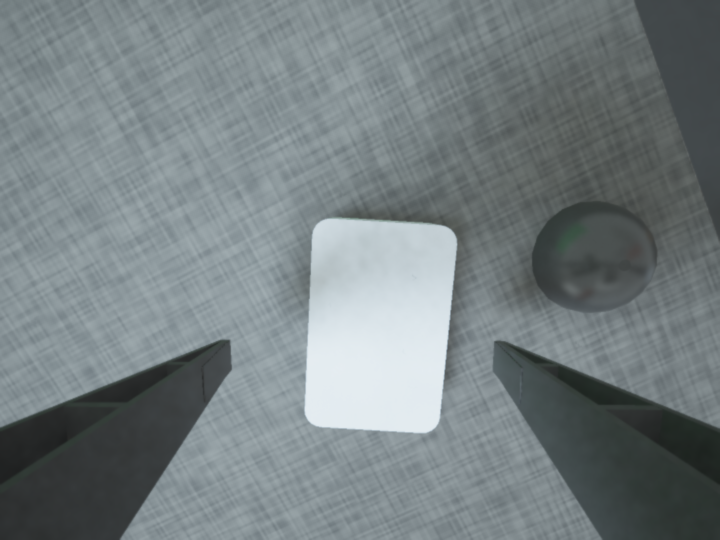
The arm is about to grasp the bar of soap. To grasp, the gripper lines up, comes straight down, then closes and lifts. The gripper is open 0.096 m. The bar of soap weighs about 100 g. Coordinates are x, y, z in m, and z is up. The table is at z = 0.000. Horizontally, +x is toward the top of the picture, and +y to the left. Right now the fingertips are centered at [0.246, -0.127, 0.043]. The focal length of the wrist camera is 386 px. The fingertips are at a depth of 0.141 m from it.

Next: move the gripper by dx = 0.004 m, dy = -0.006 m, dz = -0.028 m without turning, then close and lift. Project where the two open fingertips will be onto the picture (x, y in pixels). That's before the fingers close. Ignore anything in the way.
[265, 322] and [485, 323]

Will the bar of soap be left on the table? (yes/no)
no
